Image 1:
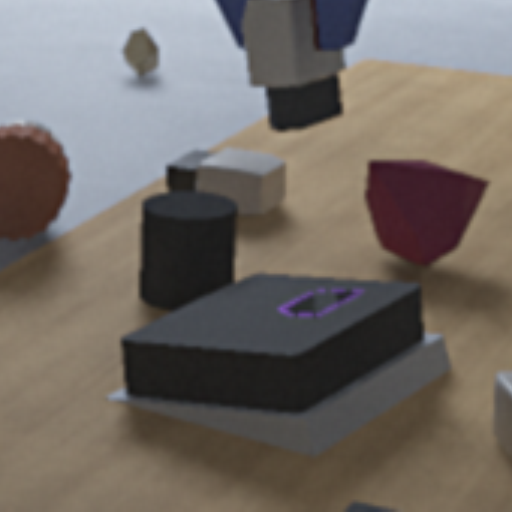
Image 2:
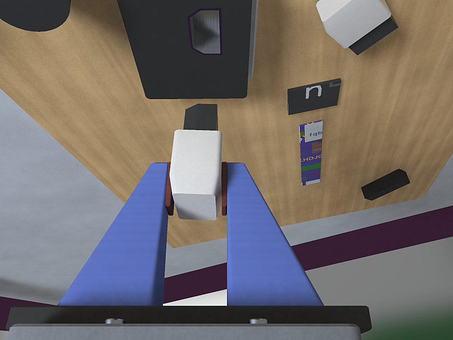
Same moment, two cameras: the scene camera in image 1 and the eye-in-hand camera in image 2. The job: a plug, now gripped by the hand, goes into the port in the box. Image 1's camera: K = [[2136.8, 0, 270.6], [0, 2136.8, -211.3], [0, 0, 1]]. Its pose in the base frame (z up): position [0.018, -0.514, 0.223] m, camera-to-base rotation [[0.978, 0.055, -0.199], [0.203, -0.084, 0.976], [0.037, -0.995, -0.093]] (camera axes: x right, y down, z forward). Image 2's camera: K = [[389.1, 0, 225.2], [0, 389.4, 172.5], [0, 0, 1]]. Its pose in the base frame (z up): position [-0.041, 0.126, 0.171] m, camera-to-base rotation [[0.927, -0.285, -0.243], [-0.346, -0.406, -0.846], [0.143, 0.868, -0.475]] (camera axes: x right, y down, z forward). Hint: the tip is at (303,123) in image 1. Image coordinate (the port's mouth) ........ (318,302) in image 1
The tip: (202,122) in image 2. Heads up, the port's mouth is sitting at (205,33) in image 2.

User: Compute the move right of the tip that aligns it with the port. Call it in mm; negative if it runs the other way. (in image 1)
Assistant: 0
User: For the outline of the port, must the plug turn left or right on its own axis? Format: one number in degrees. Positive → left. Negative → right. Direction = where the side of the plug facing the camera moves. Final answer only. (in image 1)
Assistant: -0.8
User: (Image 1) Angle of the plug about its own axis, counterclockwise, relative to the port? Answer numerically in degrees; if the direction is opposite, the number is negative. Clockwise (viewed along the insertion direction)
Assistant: -0.8
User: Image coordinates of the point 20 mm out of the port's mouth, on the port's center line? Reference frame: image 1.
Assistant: (311,225)
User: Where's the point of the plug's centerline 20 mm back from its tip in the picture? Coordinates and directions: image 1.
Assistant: (294,46)
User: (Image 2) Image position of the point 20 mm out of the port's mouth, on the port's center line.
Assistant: (204,68)
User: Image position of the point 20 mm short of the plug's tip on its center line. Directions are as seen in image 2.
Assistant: (198,170)
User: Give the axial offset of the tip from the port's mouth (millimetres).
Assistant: 46
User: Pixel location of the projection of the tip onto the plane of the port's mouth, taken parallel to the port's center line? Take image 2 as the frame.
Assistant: (205,33)
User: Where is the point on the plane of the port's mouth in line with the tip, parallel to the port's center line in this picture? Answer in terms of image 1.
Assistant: (318,302)
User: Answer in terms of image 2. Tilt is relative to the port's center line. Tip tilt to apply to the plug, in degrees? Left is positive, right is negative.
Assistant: +2.1°
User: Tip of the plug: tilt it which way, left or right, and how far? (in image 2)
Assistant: 2.1° to the left
